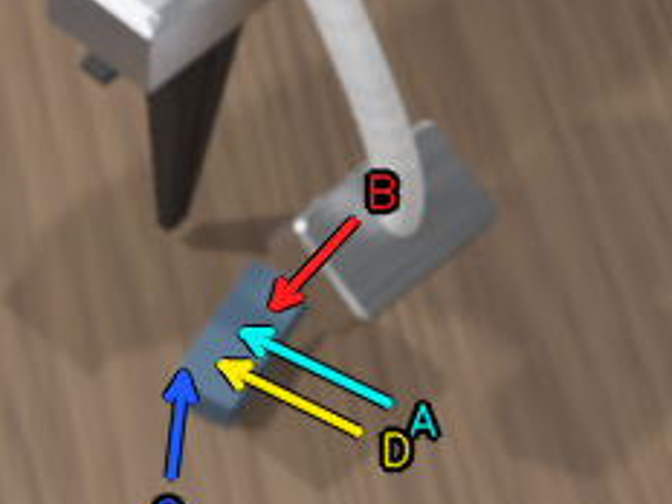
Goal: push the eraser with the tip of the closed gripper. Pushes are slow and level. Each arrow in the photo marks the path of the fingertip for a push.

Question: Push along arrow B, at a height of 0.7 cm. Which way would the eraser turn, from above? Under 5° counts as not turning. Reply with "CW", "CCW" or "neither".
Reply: neither
